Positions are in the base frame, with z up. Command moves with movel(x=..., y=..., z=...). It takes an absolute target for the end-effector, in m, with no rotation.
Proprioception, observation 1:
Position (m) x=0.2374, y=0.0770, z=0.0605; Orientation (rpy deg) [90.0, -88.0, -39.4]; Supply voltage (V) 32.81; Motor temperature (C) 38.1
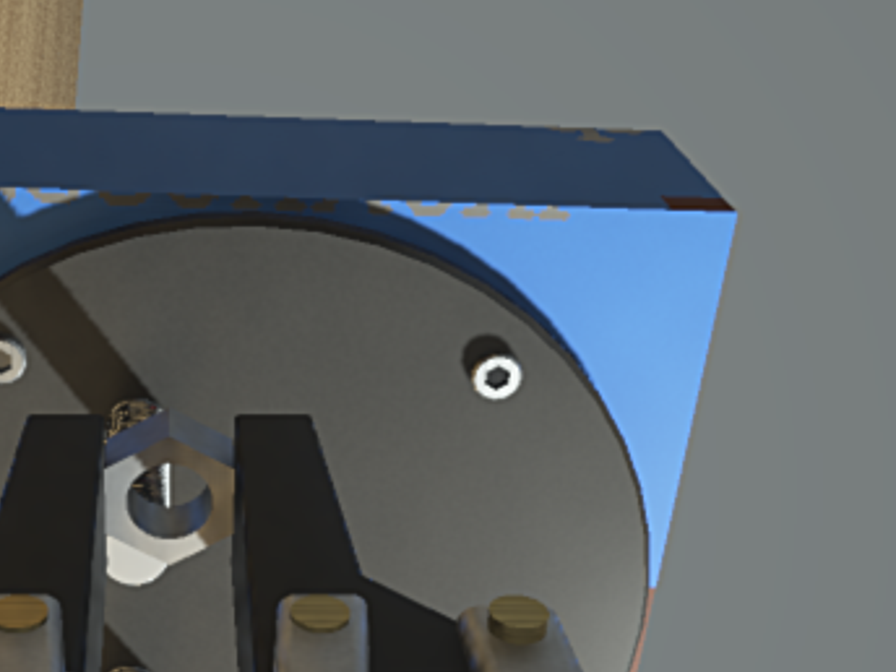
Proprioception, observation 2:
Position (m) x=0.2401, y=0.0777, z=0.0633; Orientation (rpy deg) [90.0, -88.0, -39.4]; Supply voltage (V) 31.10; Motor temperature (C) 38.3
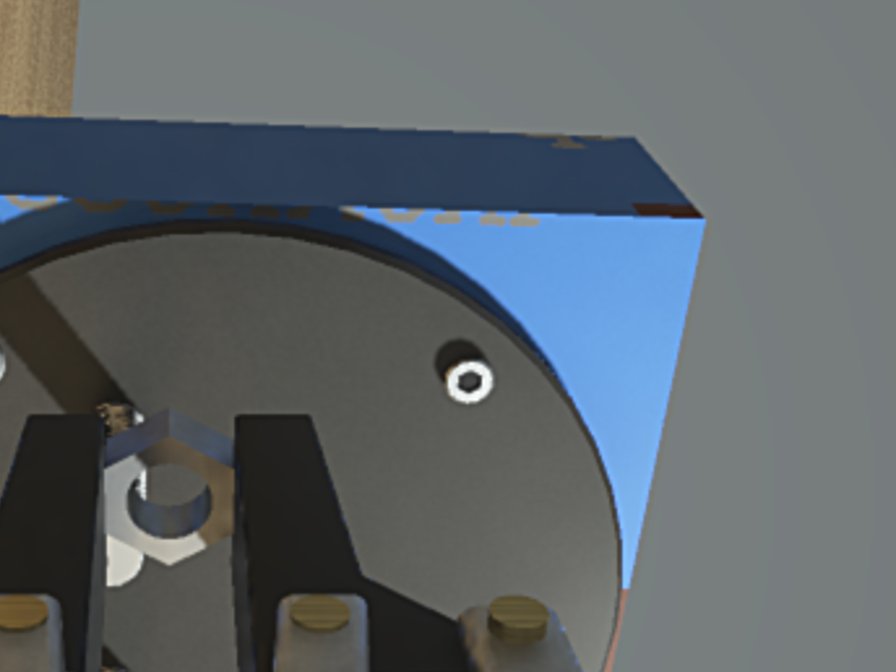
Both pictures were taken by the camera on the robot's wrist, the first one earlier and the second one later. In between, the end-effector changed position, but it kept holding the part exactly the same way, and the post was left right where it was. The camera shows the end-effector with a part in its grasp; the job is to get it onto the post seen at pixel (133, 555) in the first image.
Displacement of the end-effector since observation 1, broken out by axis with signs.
x=0.0027, y=0.0007, z=0.0028
